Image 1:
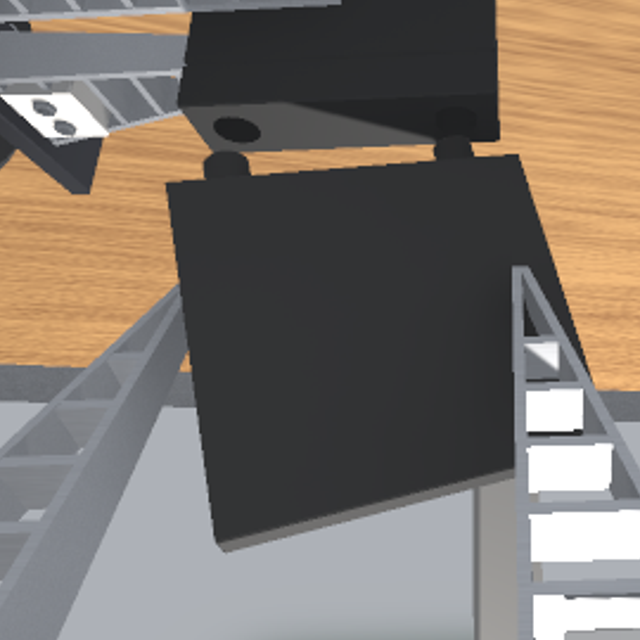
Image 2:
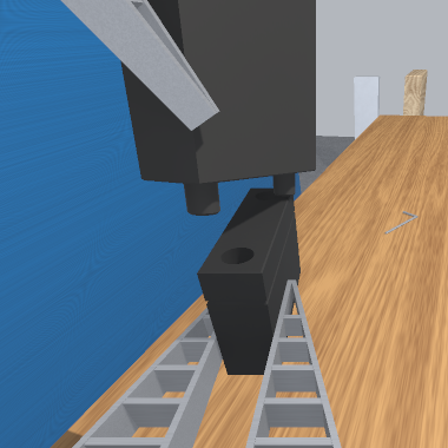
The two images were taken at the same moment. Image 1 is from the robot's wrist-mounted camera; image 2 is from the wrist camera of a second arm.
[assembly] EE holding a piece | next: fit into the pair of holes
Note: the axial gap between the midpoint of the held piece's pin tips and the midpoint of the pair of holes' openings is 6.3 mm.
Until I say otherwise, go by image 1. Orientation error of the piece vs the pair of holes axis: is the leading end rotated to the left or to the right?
Left

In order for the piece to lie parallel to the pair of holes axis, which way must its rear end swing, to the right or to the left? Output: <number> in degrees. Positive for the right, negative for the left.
-14

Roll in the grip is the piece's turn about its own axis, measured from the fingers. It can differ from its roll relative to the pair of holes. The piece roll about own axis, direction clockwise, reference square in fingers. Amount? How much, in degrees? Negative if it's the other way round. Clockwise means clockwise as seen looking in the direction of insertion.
19

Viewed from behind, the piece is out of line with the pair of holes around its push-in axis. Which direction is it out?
Clockwise

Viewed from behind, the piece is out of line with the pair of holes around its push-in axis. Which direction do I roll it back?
Counterclockwise
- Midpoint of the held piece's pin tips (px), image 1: (344, 152)
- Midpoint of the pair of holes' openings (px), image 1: (346, 125)
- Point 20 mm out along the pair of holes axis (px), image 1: (340, 213)
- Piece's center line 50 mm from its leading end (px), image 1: (401, 391)
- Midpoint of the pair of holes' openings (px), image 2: (254, 221)
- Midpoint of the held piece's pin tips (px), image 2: (251, 202)
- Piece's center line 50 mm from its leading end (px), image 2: (238, 8)
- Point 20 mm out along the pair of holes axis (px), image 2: (244, 158)
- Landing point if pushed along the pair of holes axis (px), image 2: (254, 221)
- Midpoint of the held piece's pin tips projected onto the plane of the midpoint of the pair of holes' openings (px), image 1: (346, 125)

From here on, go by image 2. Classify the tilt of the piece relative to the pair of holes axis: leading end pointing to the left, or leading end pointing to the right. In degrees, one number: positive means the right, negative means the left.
-6

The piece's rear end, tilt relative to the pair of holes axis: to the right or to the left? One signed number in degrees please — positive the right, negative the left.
6
